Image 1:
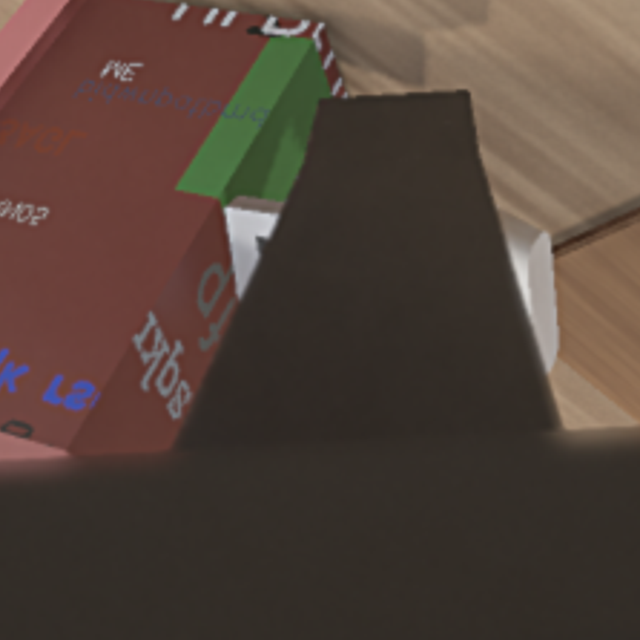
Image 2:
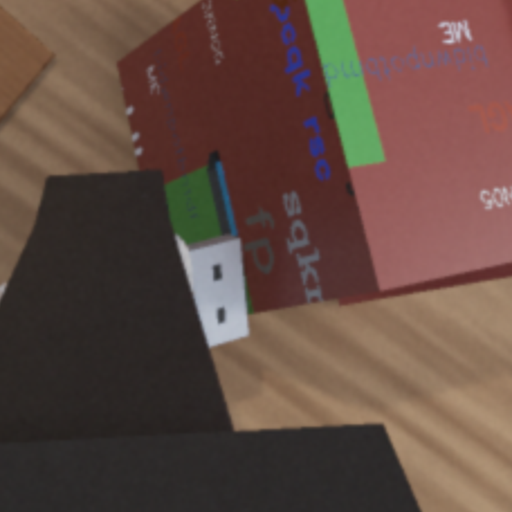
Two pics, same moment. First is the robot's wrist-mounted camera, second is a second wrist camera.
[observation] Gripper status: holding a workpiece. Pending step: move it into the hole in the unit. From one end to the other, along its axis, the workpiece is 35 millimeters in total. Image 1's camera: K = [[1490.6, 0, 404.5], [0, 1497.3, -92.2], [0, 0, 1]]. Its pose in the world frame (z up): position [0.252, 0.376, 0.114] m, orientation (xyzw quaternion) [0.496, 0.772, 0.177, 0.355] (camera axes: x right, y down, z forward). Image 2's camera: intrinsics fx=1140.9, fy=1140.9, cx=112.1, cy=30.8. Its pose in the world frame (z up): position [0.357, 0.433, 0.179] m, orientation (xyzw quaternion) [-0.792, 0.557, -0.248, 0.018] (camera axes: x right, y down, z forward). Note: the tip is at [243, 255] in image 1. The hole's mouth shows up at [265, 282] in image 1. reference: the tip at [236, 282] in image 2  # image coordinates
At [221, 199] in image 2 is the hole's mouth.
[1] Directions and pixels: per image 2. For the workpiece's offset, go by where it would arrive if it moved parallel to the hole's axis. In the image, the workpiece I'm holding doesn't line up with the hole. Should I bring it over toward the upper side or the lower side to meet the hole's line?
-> upper
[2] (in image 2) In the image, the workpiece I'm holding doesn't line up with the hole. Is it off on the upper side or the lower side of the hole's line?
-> lower
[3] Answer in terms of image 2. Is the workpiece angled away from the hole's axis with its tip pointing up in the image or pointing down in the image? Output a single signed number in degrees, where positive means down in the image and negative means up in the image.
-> -3
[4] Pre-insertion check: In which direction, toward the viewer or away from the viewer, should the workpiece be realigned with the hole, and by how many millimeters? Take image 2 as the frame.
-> Away from the viewer, 6 mm
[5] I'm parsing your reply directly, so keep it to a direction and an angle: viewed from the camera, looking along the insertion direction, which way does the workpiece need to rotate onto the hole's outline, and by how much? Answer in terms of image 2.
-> counterclockwise 22°
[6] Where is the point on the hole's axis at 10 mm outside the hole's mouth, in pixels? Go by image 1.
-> [342, 299]
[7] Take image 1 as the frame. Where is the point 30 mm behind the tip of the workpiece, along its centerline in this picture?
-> [498, 298]
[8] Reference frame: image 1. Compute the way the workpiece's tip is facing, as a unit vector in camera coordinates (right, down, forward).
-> [-0.89, -0.04, 0.45]
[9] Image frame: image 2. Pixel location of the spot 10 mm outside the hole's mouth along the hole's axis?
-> [161, 209]
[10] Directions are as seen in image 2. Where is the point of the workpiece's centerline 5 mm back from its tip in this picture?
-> [206, 290]
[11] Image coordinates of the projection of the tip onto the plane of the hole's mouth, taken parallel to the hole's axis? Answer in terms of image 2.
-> [257, 278]
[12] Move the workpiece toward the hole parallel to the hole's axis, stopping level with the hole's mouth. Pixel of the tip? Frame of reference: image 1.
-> [216, 250]
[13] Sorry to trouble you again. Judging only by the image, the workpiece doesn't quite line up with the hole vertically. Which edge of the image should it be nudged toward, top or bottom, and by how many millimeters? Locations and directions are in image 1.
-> Bottom, 2 mm
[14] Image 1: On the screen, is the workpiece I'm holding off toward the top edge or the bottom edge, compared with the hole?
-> top
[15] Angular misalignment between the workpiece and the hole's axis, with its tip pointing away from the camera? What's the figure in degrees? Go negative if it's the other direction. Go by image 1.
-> 3
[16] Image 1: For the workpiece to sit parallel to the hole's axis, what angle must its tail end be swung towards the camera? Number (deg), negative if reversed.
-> -3
